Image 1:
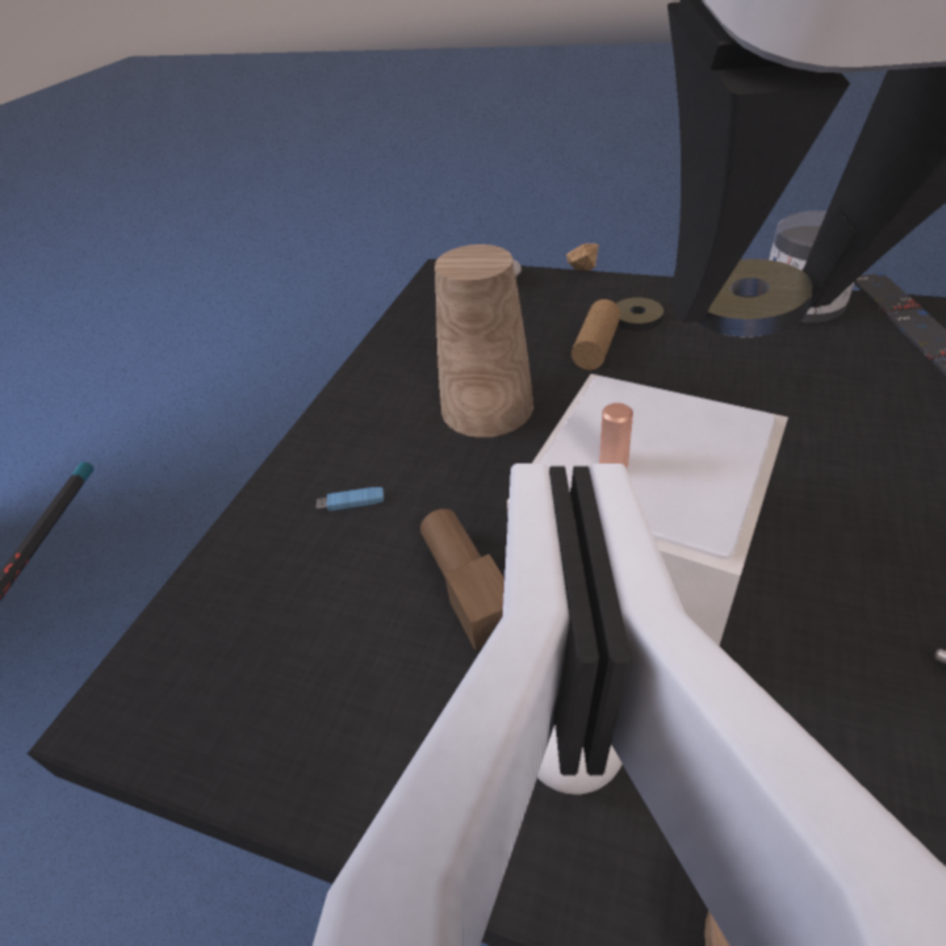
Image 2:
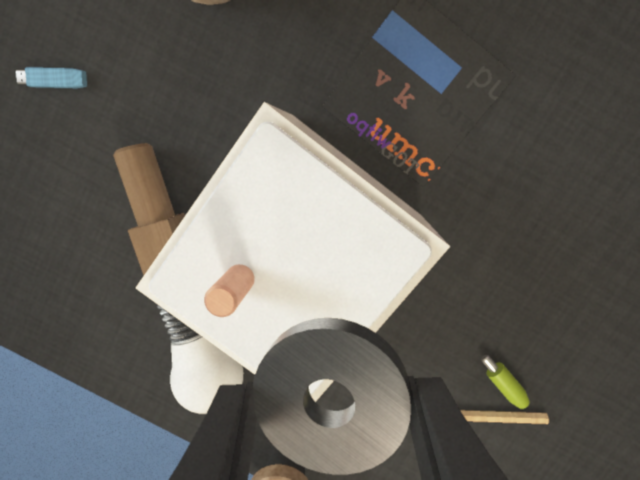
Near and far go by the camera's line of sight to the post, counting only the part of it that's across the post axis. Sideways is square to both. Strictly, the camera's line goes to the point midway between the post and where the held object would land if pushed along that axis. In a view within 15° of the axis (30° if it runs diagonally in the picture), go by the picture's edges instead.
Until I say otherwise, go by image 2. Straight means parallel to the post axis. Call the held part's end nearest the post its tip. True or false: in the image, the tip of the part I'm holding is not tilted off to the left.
True

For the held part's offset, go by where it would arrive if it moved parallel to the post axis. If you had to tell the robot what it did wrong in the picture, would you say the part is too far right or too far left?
I'd say it's too far right.
